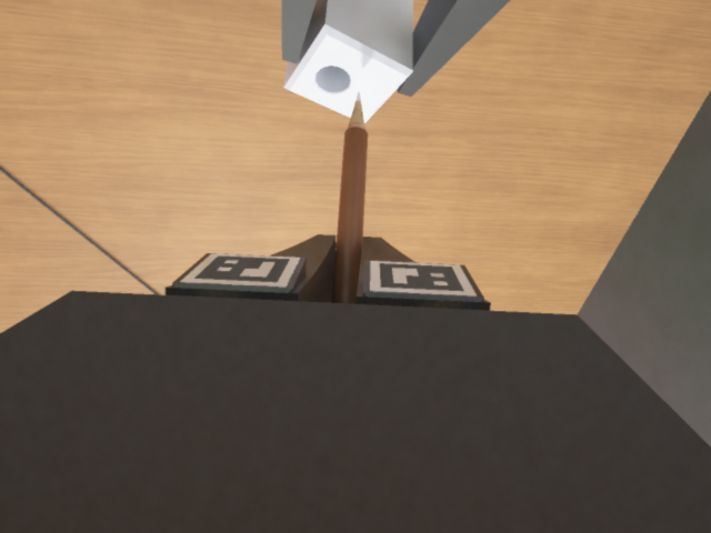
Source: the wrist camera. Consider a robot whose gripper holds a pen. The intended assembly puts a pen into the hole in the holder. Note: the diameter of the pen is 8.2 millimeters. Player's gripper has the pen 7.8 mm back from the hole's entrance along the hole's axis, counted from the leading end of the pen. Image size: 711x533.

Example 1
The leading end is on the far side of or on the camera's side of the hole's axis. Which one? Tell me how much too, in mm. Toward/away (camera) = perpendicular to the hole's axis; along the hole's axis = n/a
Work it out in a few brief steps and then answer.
Leading end at (358, 92), hole at (332, 80)
Gap along the axis ≈ 7.8 mm
Pushed straight in, it lands at (359, 76)
Its miss has a component of 6.4 px towards the camera
Scale that way ≈ 2.04 px/mm
Offset = 6.4 / 2.04 = 3.1 mm
=> camera's side, 3.1 mm
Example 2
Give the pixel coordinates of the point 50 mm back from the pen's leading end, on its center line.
(351, 210)
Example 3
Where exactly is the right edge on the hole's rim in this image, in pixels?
(350, 82)
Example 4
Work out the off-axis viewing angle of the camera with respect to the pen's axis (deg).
46°
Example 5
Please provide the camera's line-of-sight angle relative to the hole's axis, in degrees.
45°
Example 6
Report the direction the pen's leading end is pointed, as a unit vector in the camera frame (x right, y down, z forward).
[0.05, -0.90, 0.43]
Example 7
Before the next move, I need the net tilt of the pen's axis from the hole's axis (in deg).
0°
